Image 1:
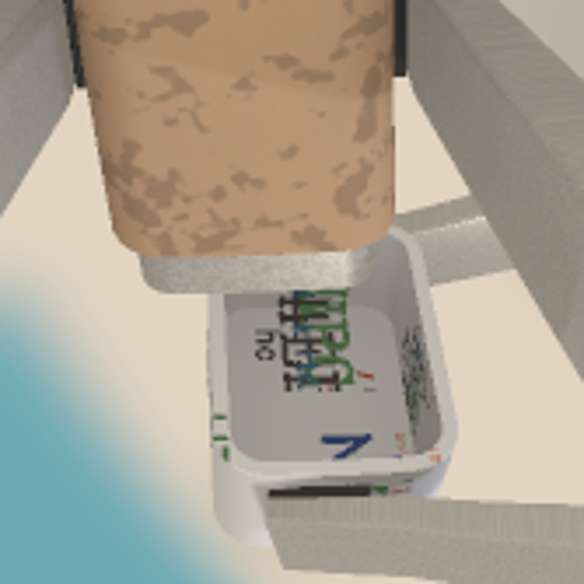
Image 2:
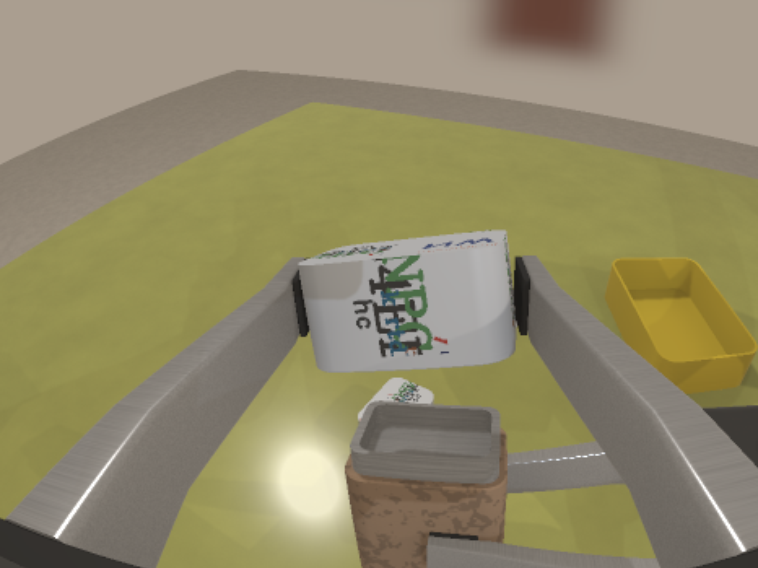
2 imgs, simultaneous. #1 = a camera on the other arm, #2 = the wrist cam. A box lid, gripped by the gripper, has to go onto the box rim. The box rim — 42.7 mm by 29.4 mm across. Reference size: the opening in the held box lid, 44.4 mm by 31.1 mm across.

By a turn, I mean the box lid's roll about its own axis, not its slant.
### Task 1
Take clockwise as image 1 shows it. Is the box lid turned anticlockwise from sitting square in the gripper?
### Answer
Yes
